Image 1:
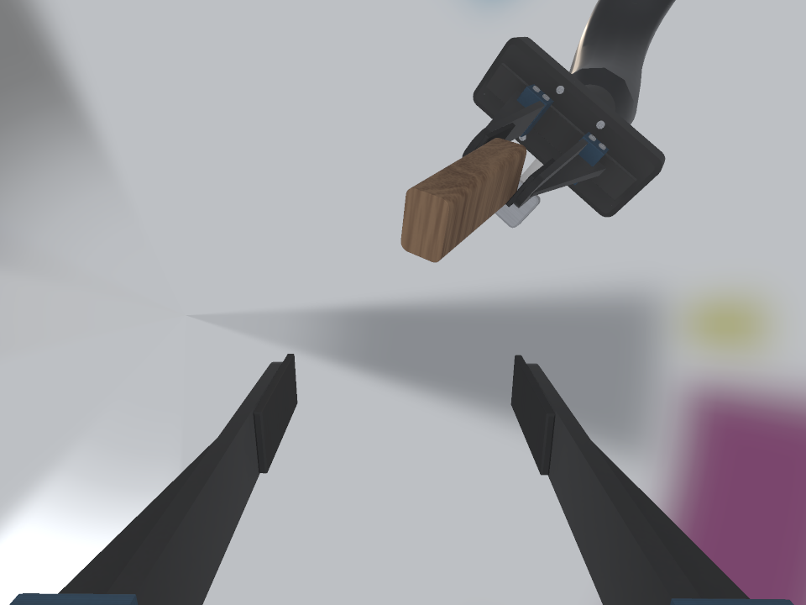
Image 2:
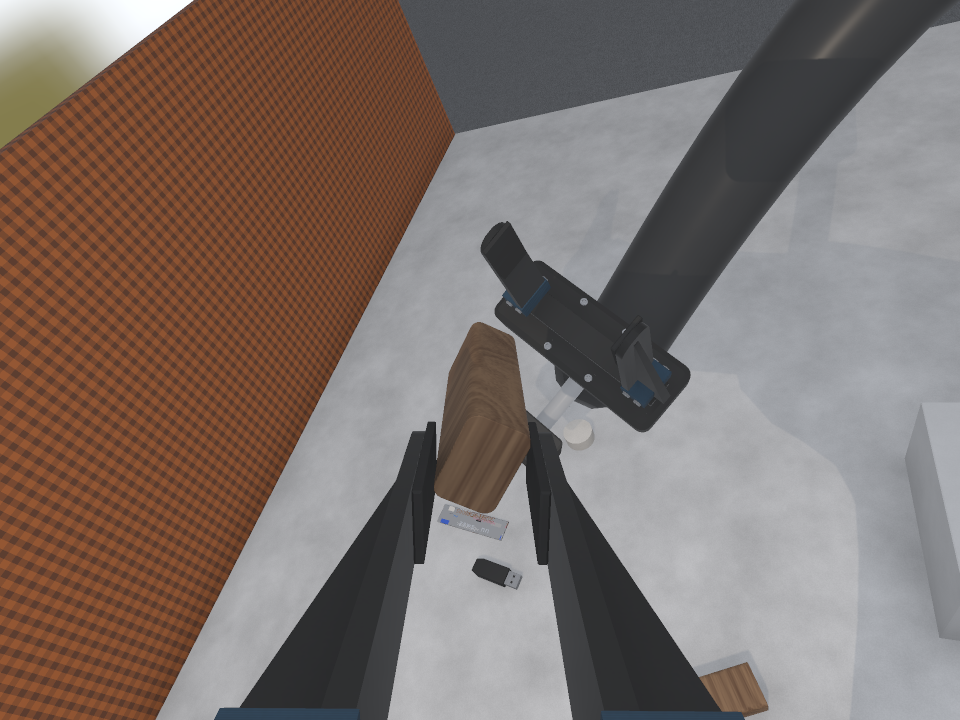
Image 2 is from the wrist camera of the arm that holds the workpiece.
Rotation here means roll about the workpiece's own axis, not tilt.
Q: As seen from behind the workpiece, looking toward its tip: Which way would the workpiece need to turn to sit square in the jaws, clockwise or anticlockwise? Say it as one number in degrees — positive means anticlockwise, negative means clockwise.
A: 25
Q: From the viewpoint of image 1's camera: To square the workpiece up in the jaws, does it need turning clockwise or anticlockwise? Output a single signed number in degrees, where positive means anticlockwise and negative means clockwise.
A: -25
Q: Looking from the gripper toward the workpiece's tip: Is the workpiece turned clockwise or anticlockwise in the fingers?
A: Clockwise
